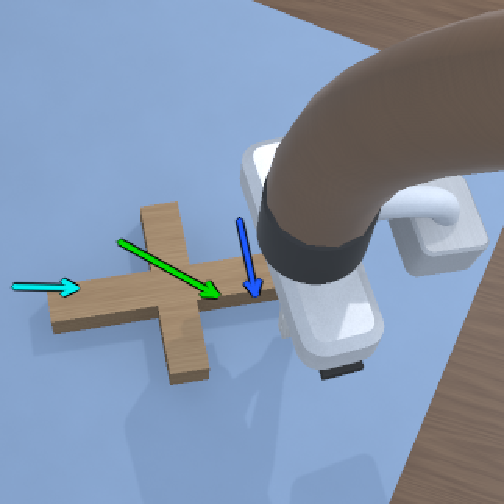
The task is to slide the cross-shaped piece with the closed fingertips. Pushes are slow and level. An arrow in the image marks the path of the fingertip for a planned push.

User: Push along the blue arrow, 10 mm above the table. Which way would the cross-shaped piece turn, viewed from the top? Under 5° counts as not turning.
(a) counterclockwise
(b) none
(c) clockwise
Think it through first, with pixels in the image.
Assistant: The push goes from (239, 220) to (255, 294).
In the image, it goes mostly down.
The center of mass is at (173, 291).
The push's line passes right of the center of mass.
Pushing down, right of the center of mass, turns it clockwise.
Answer: c
